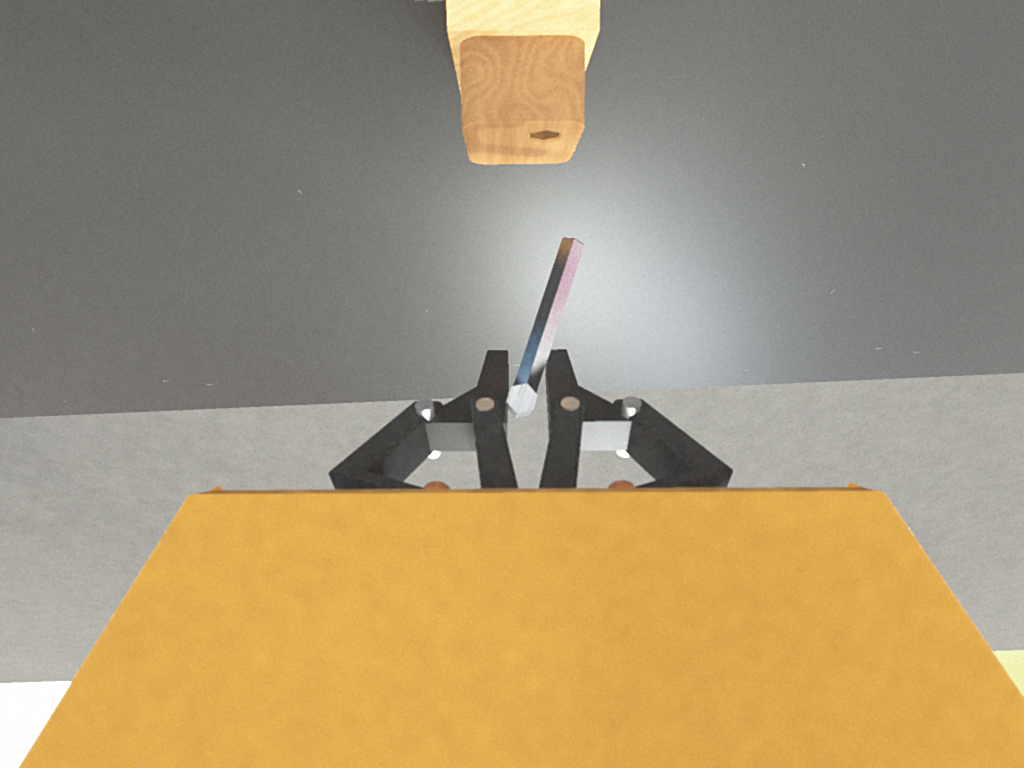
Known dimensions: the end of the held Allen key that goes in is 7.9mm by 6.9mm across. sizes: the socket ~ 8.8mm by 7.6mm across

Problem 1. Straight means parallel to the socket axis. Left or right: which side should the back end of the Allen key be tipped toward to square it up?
Right

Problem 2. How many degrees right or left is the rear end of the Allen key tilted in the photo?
17° left.

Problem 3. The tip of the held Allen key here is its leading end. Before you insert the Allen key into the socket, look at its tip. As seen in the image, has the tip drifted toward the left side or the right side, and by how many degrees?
The right side, 17 degrees

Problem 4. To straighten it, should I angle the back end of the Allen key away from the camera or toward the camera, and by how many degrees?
Away from the camera, 18 degrees

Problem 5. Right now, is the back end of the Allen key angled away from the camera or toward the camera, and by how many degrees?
Toward the camera, 18 degrees

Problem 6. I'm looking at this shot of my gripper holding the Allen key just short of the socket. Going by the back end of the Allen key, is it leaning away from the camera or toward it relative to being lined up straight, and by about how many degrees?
Toward the camera, 18°

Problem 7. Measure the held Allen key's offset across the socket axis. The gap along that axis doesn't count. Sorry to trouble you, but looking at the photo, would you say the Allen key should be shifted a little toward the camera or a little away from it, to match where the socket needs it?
toward

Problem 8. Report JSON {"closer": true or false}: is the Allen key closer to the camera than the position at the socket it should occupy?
{"closer": false}

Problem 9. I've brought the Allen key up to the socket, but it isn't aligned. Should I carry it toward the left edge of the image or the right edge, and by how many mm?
The left edge, 7.9 mm

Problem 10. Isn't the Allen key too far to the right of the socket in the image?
Yes
